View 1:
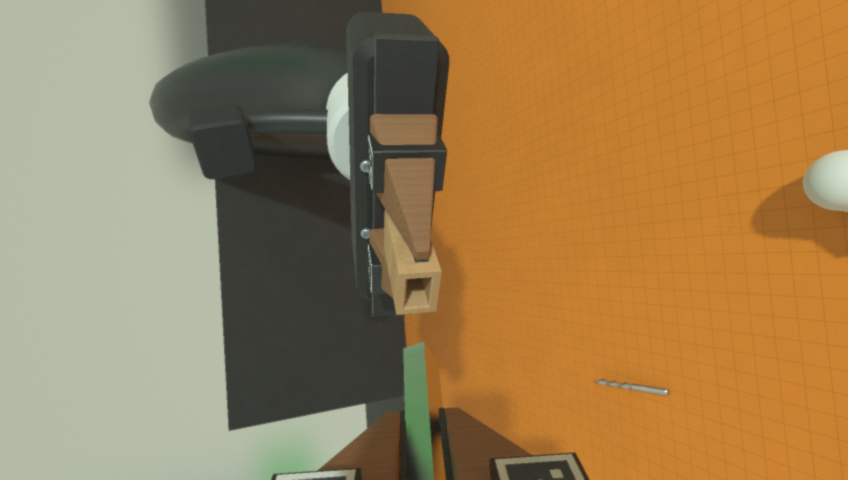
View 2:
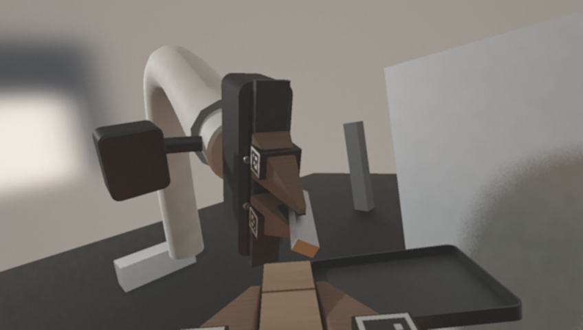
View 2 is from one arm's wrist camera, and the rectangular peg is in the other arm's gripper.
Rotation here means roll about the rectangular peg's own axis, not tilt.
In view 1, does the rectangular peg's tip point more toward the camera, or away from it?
Away
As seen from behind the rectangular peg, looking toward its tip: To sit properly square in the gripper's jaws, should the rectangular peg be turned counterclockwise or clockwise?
Clockwise
